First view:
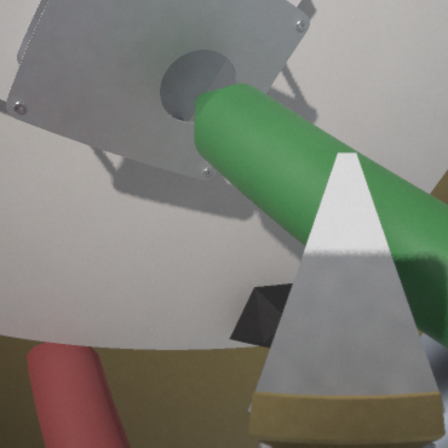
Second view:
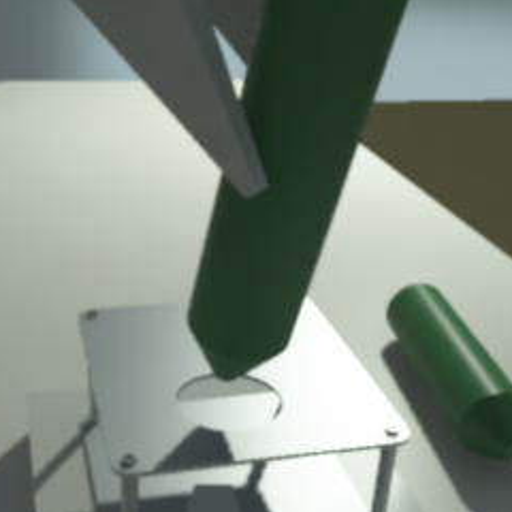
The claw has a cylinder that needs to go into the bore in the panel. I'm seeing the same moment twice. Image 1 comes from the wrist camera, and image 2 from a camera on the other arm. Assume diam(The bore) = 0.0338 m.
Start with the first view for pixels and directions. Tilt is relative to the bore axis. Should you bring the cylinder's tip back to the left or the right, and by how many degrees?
The right, 12°
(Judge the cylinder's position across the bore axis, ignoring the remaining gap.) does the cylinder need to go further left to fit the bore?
no
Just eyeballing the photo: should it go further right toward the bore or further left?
It should go further right.
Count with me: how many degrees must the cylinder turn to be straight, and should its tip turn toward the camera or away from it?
7 degrees, away from the camera.
